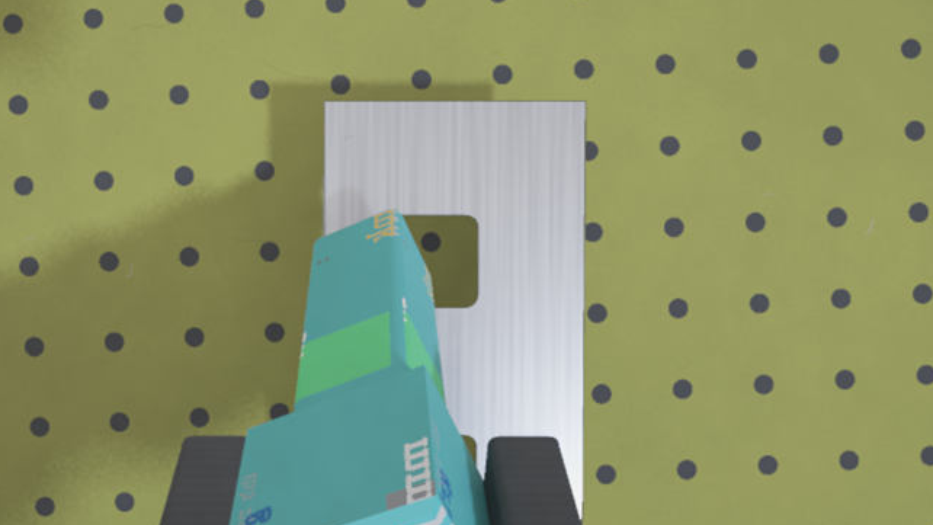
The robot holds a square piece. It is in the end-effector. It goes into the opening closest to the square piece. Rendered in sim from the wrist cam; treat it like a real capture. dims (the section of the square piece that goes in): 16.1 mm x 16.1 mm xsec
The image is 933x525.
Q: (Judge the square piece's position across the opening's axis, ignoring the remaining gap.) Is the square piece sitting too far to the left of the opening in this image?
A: Yes
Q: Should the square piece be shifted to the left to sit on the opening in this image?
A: No
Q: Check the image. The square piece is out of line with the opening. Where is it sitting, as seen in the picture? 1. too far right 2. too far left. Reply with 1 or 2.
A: 2
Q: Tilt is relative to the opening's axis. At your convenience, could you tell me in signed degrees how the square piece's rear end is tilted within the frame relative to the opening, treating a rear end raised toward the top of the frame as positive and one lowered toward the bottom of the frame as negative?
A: -33°
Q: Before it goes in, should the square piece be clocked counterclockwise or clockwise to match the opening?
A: clockwise
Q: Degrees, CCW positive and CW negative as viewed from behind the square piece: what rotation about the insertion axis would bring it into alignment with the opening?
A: -24°
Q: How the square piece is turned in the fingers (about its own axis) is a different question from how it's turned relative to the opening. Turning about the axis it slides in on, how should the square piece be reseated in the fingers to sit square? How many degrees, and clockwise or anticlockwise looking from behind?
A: 24 degrees clockwise
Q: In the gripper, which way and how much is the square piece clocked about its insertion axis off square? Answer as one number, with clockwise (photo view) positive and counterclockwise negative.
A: -24°
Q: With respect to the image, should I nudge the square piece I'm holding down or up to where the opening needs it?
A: up
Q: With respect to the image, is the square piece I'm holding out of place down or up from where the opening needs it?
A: down
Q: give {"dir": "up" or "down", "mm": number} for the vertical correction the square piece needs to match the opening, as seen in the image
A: {"dir": "up", "mm": 1.2}
